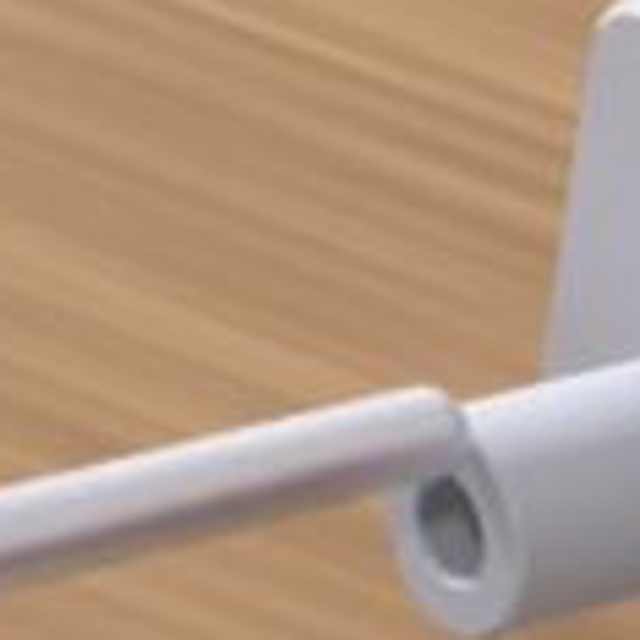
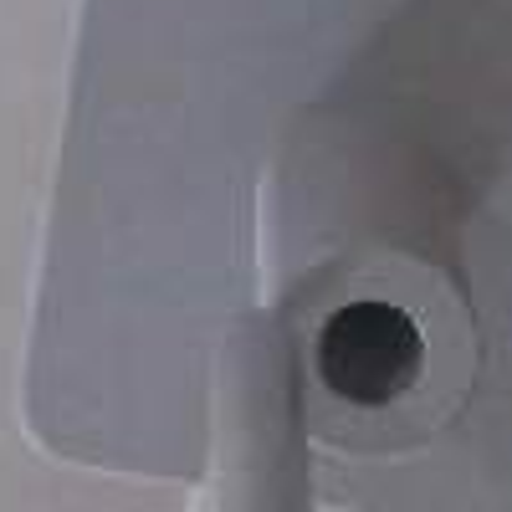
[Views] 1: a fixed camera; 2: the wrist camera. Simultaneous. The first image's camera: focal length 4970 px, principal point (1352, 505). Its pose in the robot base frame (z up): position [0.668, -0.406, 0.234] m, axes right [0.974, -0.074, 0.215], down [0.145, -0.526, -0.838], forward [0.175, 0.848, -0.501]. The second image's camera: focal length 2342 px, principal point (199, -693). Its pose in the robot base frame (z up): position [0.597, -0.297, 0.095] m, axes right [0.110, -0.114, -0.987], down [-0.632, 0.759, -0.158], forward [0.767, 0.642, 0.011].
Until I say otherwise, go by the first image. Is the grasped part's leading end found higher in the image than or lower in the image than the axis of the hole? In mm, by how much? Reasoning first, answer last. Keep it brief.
Tip at (460, 425), hole at (448, 529)
Gap along the axis ≈ 0.1 mm
Pushed straight in, it lands at (462, 424)
Its miss has a component of 98.3 px up in the image
Scale that way ≈ 17.27 px/mm
Offset = 98.3 / 17.27 = 5.7 mm
So: higher, 5.7 mm
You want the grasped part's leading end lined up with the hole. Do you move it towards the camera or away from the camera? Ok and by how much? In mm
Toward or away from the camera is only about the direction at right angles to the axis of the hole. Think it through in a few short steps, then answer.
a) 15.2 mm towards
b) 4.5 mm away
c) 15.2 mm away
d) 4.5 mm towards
The first image: tip at (460, 425), hole at (448, 529)
The second image: tip at (255, 337), hole at (371, 353)
Let g be the gap along the axis, d the offset away from the first image's camera, and s the offset downward in the first image
s ≈ -5.7 mm
In the first image it looks -2.2 mm out along the axis: 0.85 g + 0.53 d + 0.01 s = -2.2
In the second image it looks -1.7 mm out along the axis: 0.42 g + 0.84 d - 0.34 s = -1.7
Solving: g = 0.3 mm, d = -4.5 mm
So: b
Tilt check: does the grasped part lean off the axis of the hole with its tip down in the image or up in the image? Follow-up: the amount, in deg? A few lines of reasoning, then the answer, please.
Tip at (460, 425)
20 mm back along its center line: (159, 501)
If it were straight, that would be at (159, 501)
The difference has a component of 0.0 px up in the image
At about 18.25 px/mm, that's 0.0 / 18.25 = 0.0 mm
Its tail end leans asin(0.0 / 20) = 0° that way
So: 0°
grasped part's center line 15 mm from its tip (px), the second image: (259, 459)
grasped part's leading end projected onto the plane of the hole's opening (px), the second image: (255, 336)
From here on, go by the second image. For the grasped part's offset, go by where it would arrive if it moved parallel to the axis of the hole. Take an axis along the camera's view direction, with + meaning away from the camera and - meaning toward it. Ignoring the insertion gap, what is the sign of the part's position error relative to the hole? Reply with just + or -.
-
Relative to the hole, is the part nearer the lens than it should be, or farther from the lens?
Nearer
